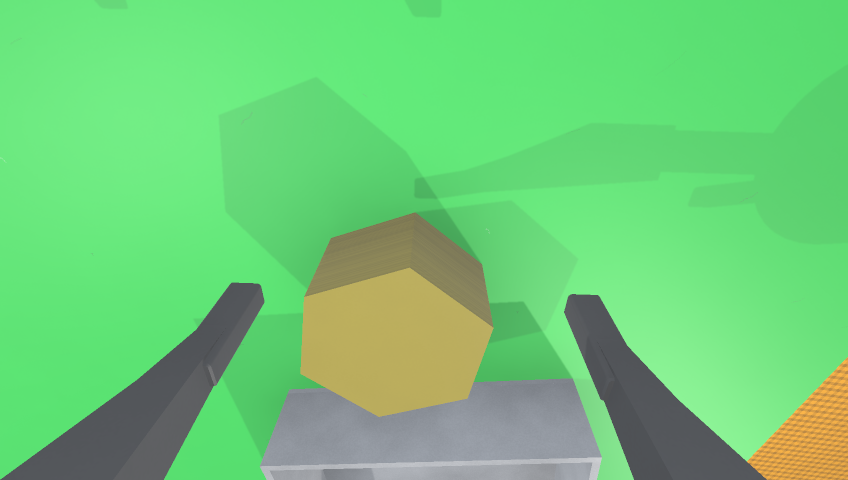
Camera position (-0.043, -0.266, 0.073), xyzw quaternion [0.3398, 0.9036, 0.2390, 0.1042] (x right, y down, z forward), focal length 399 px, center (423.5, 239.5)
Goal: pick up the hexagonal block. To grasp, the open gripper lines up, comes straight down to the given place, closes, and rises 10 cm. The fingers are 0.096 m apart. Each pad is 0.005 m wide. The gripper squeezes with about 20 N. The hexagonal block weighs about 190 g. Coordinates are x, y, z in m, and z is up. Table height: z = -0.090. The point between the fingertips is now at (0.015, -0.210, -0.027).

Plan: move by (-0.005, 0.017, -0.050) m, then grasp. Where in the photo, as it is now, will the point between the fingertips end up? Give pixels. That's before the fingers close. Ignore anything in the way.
(453, 244)

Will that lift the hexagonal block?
No.
